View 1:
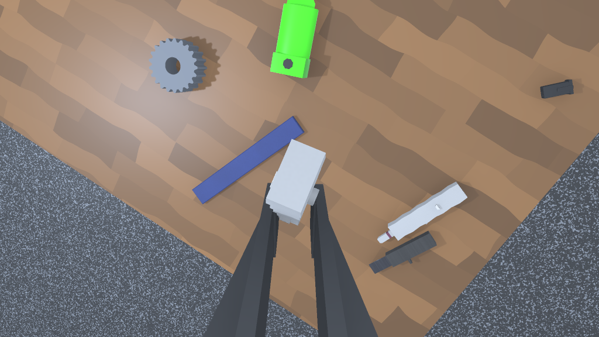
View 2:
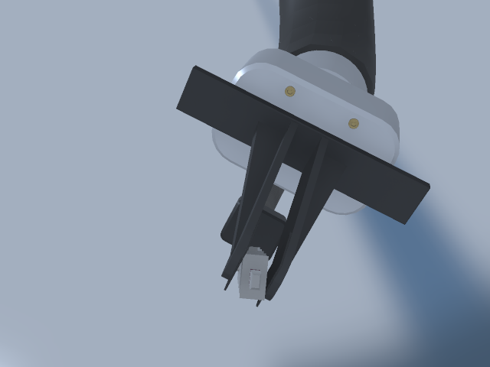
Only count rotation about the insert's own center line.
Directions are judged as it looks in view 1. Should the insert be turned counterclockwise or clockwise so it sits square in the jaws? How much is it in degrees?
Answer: 21 degrees counterclockwise

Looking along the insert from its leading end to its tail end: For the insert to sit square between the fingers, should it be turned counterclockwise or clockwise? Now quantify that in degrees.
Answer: 21 degrees clockwise

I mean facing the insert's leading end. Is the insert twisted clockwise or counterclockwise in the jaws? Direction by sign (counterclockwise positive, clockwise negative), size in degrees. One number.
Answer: 21
